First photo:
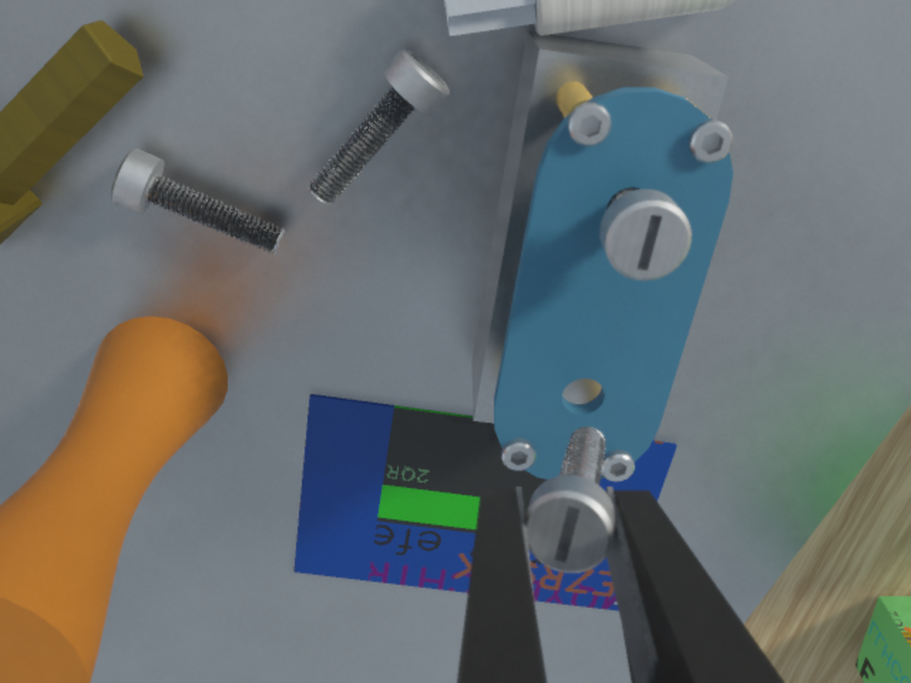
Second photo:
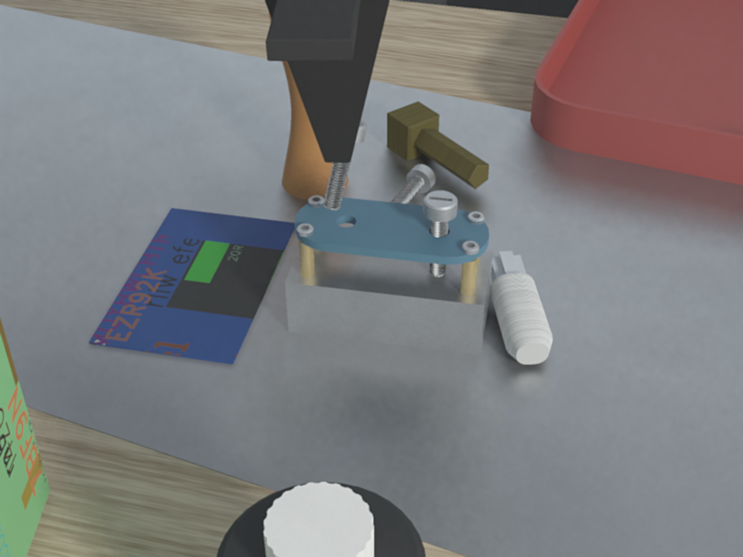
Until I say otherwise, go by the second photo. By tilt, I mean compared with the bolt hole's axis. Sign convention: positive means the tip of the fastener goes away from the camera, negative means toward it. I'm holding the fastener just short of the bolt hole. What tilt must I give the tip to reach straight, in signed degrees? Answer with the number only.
13.0
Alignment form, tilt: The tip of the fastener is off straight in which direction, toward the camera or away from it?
The tip is off straight by 13.0° toward the camera.
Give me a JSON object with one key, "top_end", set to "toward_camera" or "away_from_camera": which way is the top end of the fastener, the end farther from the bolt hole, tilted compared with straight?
{"top_end": "away_from_camera"}
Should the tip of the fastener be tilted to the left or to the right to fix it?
The tip should be tilted to the right.
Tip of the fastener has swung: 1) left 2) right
1
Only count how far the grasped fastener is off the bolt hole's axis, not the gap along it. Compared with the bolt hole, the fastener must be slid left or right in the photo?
Right
